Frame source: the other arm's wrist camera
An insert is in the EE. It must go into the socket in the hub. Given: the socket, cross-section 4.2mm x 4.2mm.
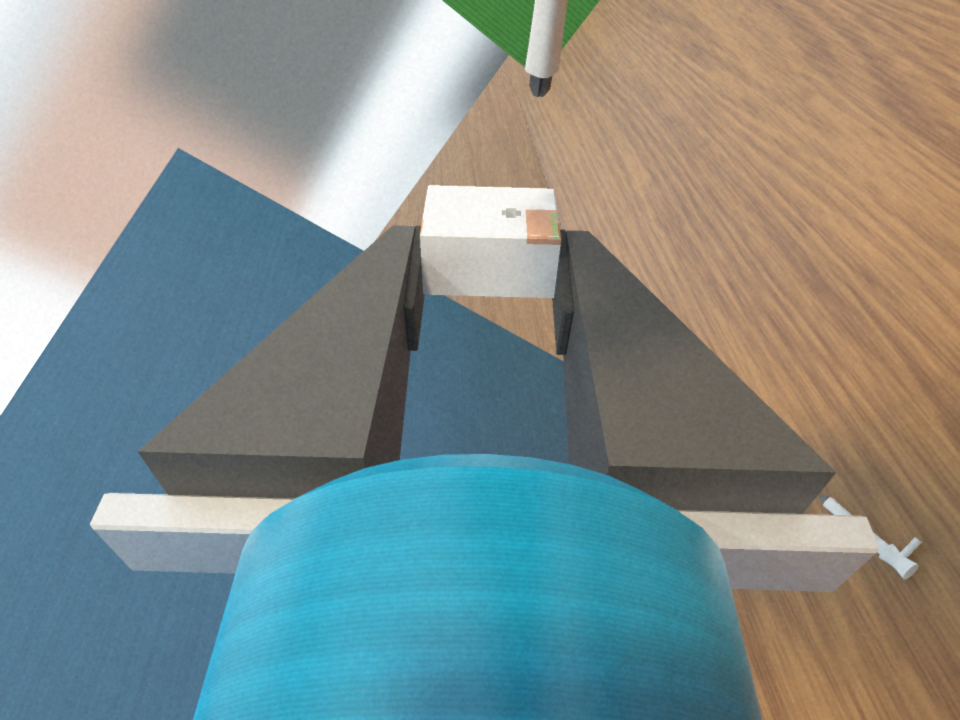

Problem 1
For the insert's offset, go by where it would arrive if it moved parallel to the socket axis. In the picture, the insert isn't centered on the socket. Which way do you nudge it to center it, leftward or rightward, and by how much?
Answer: Leftward, 3.9 mm
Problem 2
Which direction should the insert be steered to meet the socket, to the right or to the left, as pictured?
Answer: It should be steered to the left.
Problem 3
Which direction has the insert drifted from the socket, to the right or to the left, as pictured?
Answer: It has drifted to the right.
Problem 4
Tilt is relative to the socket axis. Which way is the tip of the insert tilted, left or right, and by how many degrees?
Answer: Left, 3 degrees
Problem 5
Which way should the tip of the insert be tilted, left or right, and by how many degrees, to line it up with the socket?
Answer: Right, 3 degrees
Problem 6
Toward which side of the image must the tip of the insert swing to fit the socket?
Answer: Right
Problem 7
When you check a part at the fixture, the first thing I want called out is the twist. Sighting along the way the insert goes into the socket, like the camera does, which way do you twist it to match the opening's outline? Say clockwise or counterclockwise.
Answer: counterclockwise
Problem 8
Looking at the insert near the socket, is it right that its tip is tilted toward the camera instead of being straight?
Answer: No
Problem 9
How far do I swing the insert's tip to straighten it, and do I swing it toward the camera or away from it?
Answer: 8°, toward the camera
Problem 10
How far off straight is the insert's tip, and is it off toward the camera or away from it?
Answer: 8°, away from the camera
